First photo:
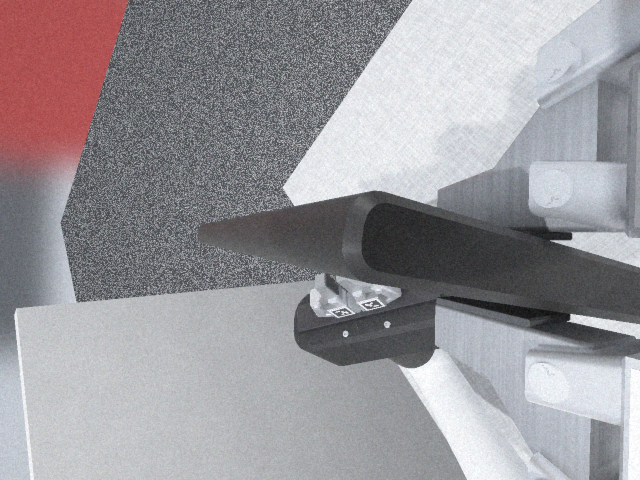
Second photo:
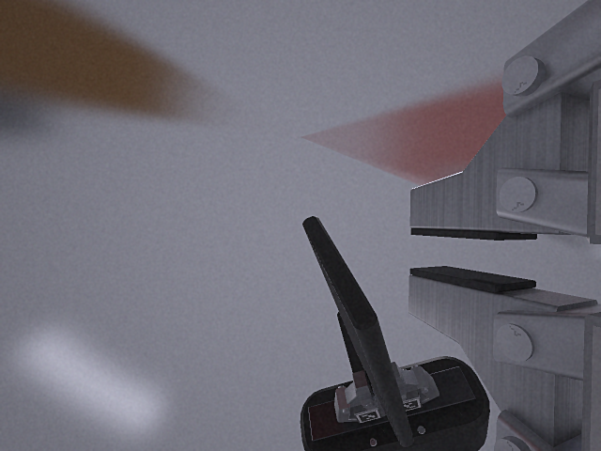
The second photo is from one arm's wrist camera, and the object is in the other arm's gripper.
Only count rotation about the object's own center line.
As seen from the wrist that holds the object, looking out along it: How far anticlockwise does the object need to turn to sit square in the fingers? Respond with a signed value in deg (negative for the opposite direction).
+10.1

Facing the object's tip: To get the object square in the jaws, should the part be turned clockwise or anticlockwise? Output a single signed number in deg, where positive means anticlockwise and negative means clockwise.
-10.1
